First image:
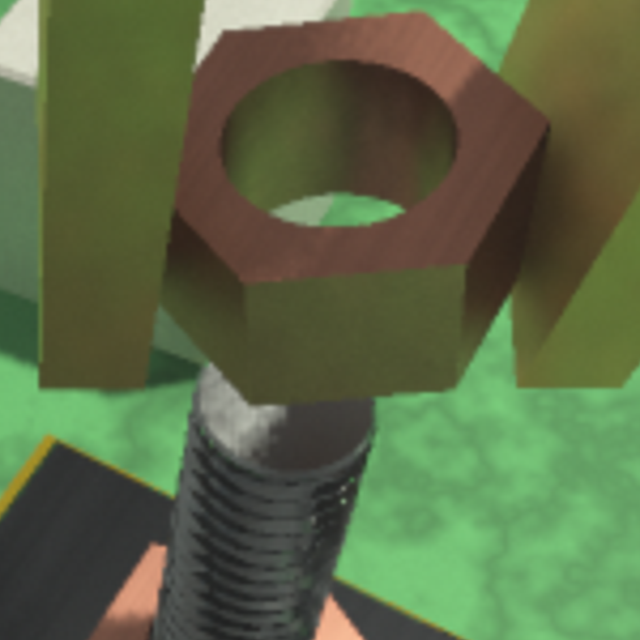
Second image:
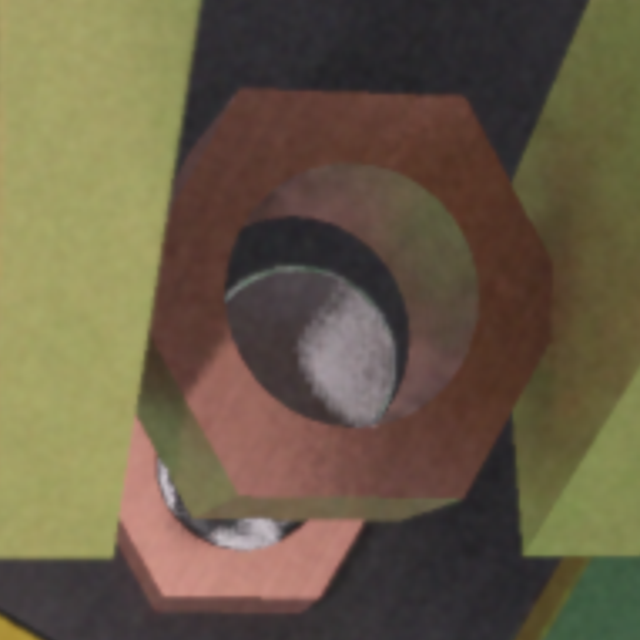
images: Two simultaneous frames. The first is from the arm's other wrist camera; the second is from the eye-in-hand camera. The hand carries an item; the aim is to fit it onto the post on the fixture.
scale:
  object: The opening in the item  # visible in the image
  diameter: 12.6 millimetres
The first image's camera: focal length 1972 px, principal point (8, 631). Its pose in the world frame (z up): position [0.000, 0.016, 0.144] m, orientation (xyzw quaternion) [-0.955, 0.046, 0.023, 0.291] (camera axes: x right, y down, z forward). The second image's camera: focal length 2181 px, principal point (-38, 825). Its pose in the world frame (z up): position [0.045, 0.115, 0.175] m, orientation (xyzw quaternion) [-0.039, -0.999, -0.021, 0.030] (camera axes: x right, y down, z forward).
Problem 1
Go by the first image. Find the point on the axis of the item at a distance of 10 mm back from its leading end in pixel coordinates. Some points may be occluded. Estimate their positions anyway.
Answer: (338, 143)

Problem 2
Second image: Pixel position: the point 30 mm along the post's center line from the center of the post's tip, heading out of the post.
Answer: (380, 210)

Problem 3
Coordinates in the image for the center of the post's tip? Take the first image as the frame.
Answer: (286, 399)

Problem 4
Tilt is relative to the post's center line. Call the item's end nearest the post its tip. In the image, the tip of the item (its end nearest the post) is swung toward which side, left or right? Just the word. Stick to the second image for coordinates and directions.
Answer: left

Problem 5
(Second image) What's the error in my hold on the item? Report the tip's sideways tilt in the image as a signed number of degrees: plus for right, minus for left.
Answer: -9°

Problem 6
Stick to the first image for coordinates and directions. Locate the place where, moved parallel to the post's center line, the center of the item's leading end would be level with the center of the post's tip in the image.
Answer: (308, 388)

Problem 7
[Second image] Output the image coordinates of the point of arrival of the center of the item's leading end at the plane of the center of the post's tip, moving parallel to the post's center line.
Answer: (272, 381)

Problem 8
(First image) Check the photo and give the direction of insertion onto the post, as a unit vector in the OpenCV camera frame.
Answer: [-0.02, 0.51, 0.86]

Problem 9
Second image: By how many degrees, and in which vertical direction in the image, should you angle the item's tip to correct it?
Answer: 2° down

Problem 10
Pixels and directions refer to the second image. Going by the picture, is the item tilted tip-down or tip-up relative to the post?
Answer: tip-up

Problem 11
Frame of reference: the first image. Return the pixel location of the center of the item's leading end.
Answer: (336, 273)

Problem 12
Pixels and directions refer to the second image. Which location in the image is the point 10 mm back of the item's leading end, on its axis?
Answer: (351, 296)

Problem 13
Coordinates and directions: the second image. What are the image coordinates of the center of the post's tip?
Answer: (296, 364)

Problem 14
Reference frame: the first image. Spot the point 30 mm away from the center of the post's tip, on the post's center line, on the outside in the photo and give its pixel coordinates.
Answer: (373, 25)

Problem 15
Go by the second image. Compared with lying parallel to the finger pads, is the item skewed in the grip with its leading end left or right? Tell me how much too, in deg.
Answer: Left, 7°

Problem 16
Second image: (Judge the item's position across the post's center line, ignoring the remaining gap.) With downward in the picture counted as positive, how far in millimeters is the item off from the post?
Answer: +0.9 mm

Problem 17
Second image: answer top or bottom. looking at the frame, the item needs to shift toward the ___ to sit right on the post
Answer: top

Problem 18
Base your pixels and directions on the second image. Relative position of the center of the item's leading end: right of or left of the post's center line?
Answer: Left

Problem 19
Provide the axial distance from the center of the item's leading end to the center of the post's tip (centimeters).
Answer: 1.07 cm

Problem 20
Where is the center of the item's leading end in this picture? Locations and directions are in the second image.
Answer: (294, 336)

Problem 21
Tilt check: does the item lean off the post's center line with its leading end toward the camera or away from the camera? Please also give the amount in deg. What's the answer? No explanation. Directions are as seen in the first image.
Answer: 0°
